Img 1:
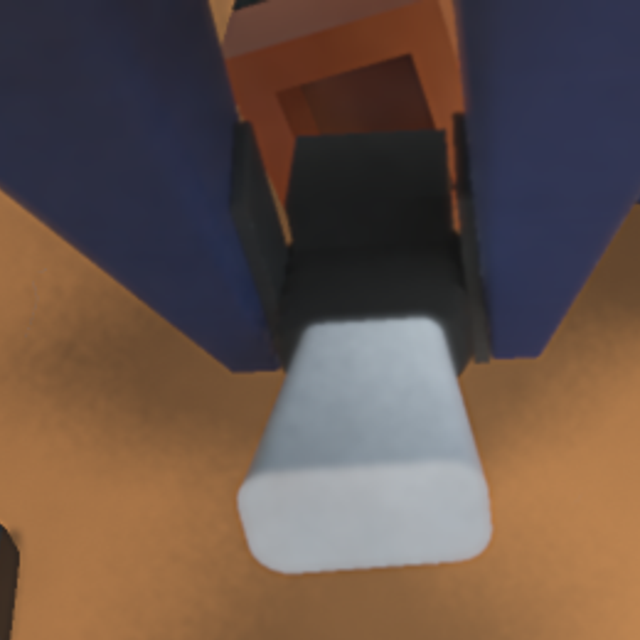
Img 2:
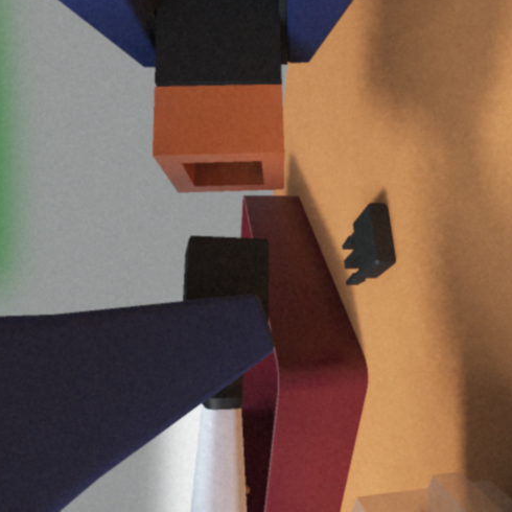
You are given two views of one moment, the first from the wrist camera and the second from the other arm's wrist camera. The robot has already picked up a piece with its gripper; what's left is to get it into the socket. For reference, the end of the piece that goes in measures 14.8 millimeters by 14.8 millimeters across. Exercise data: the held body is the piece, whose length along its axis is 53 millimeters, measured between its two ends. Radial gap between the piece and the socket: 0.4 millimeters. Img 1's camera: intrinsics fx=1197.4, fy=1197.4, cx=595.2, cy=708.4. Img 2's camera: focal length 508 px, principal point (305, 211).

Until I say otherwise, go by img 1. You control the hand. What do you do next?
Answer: Swing the piece's tail end 2° away from the camera, pivoting on its tip. Turn it 13° counterclockwise, as seen from its tail end. Shift the piece 2 mm left and 1 mm away from the camera. Then slide it straight in.
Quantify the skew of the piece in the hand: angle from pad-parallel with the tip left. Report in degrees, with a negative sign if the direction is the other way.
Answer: 1
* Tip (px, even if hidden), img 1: (381, 202)
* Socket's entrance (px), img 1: (368, 143)
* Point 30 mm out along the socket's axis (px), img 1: (358, 281)
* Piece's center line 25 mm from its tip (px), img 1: (376, 325)
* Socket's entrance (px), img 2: (225, 174)
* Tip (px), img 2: (225, 244)
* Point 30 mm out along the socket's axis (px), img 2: (226, 320)
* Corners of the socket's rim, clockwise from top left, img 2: (181, 163), (261, 160), (264, 184), (194, 186)
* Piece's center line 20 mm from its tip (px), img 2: (222, 348)
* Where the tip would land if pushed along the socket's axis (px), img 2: (224, 171)
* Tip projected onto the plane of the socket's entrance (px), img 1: (385, 138)
